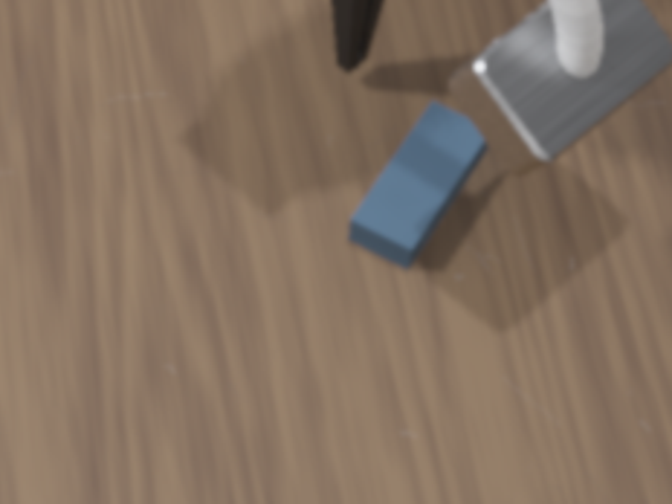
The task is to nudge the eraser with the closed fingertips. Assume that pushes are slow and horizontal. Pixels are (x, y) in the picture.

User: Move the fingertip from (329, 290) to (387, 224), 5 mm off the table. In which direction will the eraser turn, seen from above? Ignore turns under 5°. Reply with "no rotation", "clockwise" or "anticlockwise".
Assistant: no rotation
